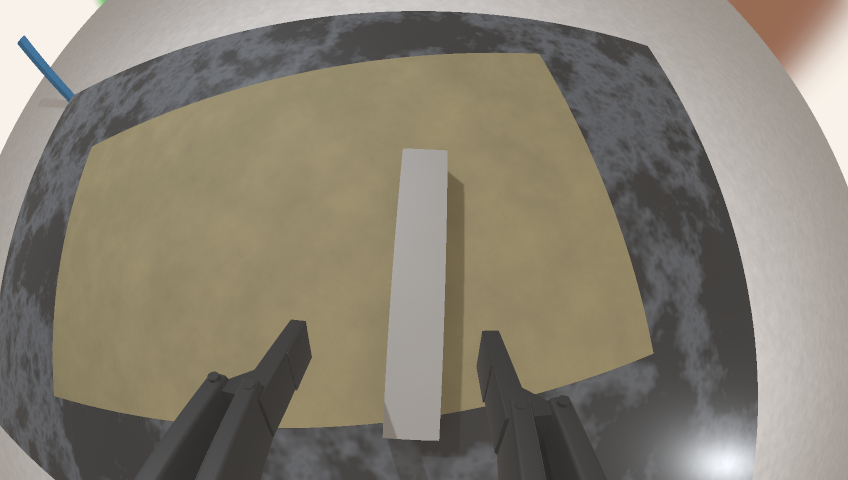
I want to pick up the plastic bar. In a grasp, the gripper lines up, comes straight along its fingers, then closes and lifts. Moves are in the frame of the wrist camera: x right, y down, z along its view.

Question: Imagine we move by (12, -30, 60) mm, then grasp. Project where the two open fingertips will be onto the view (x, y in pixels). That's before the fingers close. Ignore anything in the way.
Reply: (357, 264) and (482, 270)

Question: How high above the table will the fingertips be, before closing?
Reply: 29 mm

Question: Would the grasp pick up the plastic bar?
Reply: Yes.

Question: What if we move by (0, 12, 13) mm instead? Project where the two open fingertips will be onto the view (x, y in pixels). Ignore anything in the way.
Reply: (319, 354) and (473, 363)

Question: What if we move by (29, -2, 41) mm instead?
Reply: (382, 316) and (516, 320)
